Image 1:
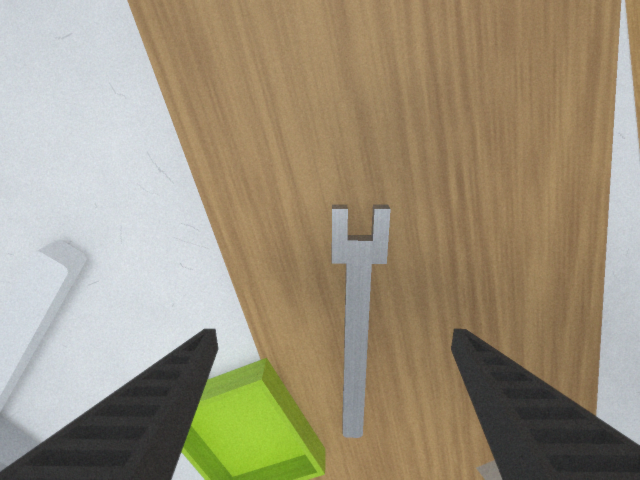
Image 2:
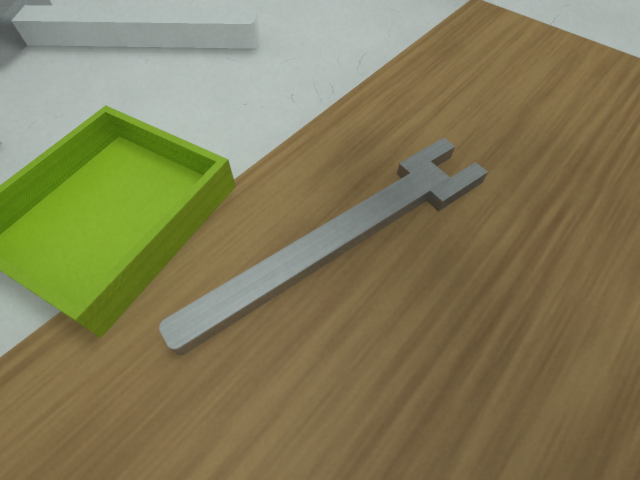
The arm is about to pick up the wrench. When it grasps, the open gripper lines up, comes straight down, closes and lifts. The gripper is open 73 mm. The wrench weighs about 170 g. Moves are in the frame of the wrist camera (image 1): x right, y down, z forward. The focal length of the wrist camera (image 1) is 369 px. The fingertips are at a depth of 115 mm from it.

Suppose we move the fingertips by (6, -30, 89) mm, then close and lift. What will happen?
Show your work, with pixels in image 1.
Open fingertips: (271, 241) and (404, 240)
Their height above the table: 5 mm
Way in: clear.
The fingers overlap it by 3 mm from their tips.
Width at the pads: 31 mm
Once gripped, the pads press on it head-on.
Weight: about 170 g
Center of mass: (356, 324), 57 mm horizontally from the middle of where it's gripped
The pads can hold that.
Answer: It's held firmly, and lifts cleanly.
